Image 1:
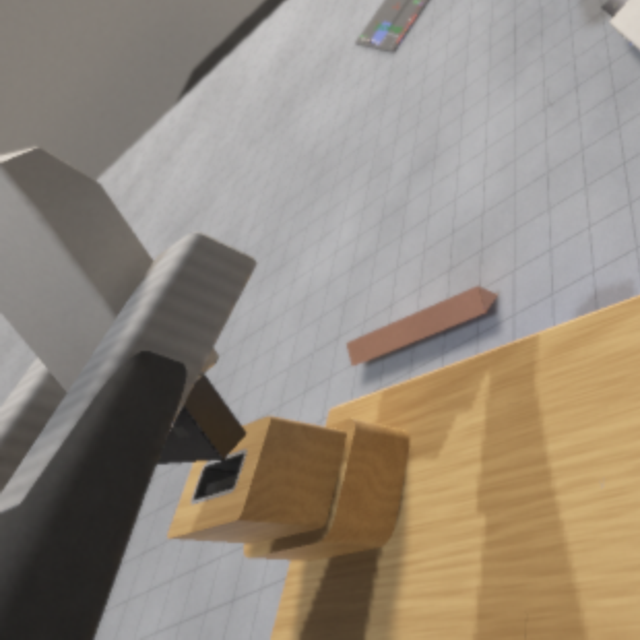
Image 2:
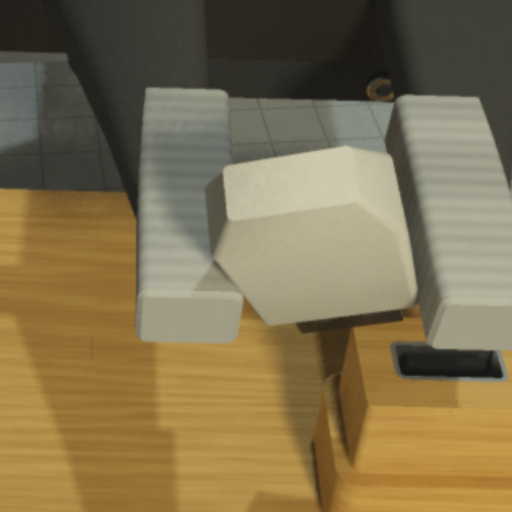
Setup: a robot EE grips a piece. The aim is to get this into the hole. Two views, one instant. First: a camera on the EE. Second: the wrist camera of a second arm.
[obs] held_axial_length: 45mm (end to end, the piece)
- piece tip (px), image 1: (202, 449)
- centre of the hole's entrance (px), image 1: (218, 477)
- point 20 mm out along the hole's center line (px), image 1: (64, 457)
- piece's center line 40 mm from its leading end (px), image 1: (13, 201)
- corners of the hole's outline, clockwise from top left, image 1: (204, 466), (245, 452), (234, 488), (192, 501)
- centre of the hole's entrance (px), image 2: (448, 361)
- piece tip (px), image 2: (349, 309)
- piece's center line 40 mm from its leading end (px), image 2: (298, 202)
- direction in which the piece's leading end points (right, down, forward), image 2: [0.28, 0.34, 0.90]
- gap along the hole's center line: 8.9 mm
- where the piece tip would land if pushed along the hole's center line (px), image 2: (339, 359)
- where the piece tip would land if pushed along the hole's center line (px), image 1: (266, 459)
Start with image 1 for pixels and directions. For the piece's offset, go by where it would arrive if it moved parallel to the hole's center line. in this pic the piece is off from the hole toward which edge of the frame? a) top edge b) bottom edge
a
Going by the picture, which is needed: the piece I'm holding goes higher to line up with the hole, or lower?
lower
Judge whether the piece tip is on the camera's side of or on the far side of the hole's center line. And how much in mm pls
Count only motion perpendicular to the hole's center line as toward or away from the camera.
camera's side, 13.1 mm
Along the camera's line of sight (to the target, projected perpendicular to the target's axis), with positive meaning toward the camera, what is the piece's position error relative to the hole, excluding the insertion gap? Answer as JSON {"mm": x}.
{"mm": 13.1}
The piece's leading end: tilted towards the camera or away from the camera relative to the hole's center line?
away
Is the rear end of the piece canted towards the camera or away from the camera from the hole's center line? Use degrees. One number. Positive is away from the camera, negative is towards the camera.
-12.1
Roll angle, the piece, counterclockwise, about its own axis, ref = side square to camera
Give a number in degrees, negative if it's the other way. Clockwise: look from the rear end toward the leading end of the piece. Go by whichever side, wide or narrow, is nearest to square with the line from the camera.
29.5
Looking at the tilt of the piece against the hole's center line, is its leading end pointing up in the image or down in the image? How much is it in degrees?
down, 32.6°
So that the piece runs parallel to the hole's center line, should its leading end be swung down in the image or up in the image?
up
